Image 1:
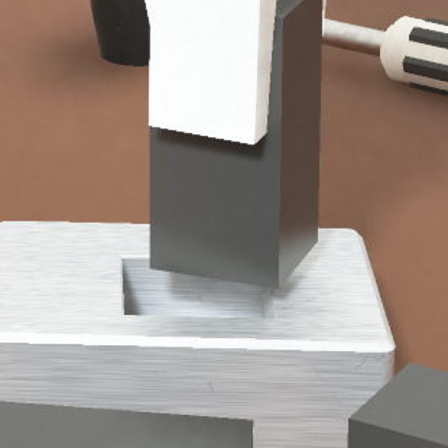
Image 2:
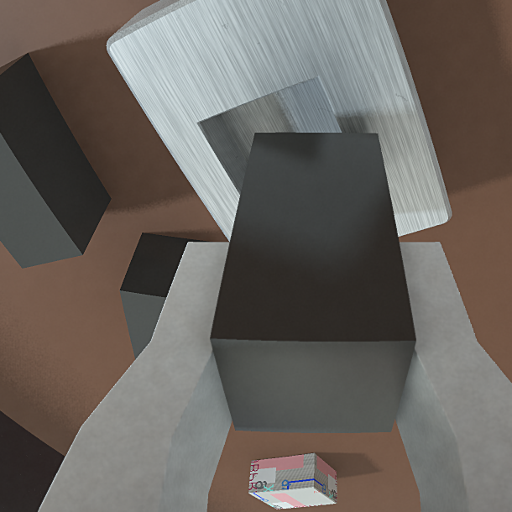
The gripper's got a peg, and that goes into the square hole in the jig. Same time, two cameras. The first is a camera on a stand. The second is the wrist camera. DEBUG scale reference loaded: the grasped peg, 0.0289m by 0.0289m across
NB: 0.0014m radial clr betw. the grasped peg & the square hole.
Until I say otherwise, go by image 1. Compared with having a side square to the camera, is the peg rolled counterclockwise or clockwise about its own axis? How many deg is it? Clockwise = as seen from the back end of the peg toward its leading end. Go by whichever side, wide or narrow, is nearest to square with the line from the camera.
Clockwise, 18.1°
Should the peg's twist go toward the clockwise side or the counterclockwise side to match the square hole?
counterclockwise
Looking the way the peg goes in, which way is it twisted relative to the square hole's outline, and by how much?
Clockwise, 21.9°
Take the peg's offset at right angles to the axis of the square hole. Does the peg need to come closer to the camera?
Yes.
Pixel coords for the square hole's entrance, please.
(196, 285)
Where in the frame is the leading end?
(234, 254)
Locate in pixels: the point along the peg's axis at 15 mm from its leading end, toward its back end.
(235, 190)
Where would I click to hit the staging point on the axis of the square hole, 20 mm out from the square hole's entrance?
(198, 199)
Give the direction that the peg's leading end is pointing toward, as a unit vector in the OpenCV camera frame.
[0.02, 0.97, 0.25]
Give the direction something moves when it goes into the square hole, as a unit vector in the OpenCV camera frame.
[0.00, 0.97, 0.26]
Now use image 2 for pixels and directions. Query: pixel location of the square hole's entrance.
(282, 152)
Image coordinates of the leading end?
(316, 183)
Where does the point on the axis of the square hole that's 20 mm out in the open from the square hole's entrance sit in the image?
(277, 201)
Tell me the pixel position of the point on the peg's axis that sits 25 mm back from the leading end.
(315, 251)
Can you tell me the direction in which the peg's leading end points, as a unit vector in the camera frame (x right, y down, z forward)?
[0.01, -0.60, 0.80]
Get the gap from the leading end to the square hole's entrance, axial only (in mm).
5.1 mm
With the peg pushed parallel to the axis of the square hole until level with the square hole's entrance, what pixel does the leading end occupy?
(316, 171)
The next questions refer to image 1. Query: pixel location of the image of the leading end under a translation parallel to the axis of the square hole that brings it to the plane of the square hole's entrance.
(233, 276)
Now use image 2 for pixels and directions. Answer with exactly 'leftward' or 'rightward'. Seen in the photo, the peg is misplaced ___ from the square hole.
rightward
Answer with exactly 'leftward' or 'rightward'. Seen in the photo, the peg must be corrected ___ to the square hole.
leftward
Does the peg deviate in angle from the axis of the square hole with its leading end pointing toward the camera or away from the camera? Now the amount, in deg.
Away, 1.3°
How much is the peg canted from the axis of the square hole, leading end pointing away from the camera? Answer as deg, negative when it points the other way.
1.3
